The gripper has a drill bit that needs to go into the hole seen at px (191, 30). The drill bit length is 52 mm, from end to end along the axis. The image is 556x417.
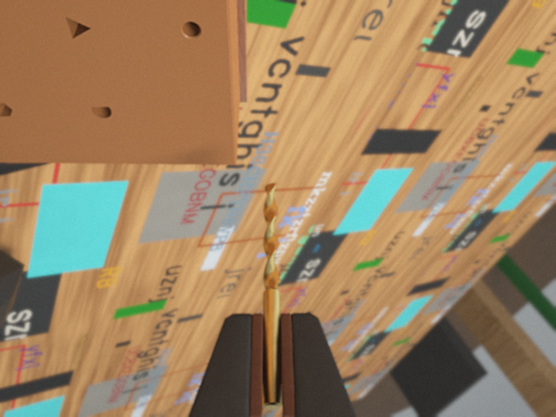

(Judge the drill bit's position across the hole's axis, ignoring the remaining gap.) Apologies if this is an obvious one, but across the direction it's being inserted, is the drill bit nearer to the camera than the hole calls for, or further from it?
further

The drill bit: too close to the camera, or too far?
Too far

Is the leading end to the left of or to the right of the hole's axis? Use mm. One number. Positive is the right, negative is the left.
20.0
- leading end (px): [270, 185]
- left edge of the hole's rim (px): [182, 29]
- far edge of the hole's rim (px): [191, 37]
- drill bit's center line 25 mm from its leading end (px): [271, 276]
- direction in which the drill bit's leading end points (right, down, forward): [-0.01, -0.78, 0.62]
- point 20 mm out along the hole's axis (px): [182, 90]

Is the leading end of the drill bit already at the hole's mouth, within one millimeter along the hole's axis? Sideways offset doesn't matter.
no
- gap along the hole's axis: 18.9 mm
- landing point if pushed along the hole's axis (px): [270, 130]
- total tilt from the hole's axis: 0°
